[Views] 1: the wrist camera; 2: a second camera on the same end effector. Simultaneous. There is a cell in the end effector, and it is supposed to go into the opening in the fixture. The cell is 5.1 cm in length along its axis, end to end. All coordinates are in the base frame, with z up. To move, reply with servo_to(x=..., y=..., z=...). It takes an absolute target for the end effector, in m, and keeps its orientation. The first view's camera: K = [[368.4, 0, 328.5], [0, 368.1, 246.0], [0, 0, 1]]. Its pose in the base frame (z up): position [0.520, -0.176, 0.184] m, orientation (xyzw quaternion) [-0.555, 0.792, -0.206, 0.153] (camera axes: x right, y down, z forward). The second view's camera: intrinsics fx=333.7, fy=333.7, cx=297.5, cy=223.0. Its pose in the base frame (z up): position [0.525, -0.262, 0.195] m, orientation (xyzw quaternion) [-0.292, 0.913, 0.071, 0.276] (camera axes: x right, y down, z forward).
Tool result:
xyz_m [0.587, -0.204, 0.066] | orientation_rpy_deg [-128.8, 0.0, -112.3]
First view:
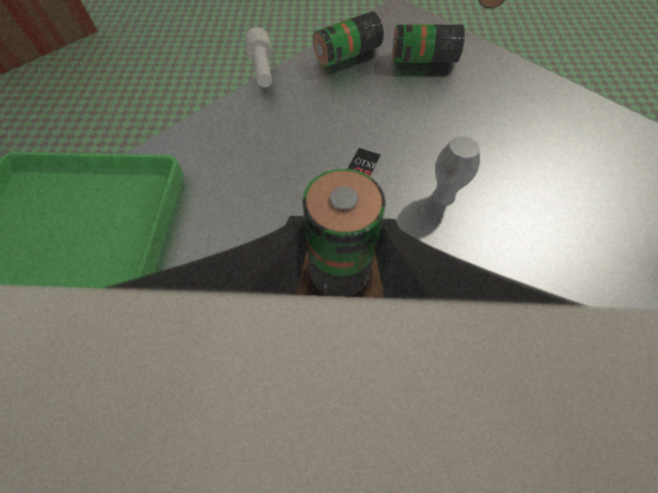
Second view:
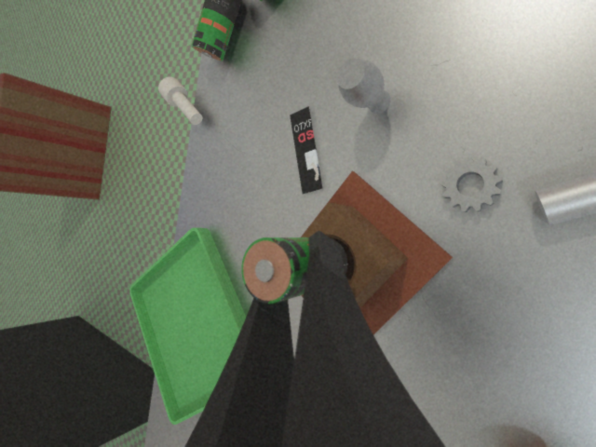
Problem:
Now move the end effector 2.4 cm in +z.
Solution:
servo_to(x=0.587, y=-0.204, z=0.090)
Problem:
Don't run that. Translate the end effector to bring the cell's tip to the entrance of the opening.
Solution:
servo_to(x=0.587, y=-0.202, z=0.061)
